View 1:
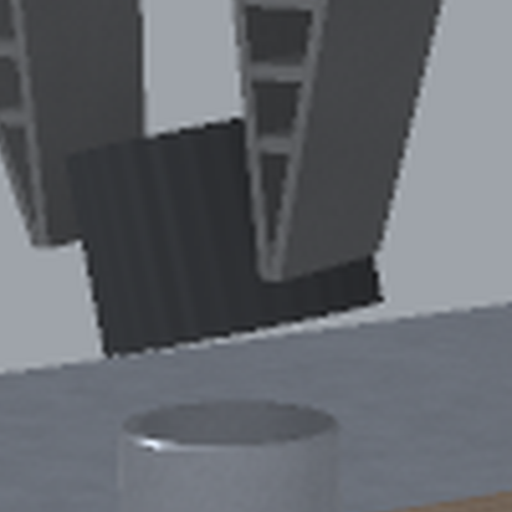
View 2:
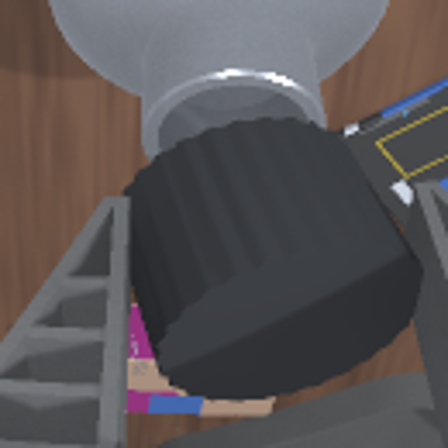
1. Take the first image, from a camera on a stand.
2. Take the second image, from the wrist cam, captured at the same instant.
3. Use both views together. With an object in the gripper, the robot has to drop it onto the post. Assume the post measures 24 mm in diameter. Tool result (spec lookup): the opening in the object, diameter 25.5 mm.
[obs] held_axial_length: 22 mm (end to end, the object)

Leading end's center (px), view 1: [243, 329]
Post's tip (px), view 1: [228, 423]
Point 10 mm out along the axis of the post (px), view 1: [226, 331]
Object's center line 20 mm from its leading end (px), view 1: [207, 147]
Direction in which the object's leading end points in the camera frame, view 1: [0.20, 0.98, -0.04]
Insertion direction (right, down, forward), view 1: [0.03, 0.99, 0.12]
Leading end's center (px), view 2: [237, 202]
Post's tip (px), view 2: [234, 137]
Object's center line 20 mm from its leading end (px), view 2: [289, 317]
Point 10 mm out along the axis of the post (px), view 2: [238, 190]
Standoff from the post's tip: 9.8 mm
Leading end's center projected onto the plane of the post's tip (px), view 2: [233, 150]
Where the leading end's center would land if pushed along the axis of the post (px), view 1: [245, 419]
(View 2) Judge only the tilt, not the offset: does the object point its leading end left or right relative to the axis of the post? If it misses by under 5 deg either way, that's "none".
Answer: Left
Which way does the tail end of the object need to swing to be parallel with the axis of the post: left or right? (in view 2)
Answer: Left
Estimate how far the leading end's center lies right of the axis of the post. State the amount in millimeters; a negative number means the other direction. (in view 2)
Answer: -0.3
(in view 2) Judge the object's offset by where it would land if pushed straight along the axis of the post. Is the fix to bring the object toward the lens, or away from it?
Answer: Toward the lens, 2.5 mm.
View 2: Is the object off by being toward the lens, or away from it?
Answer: Away from the lens, 2.5 mm.
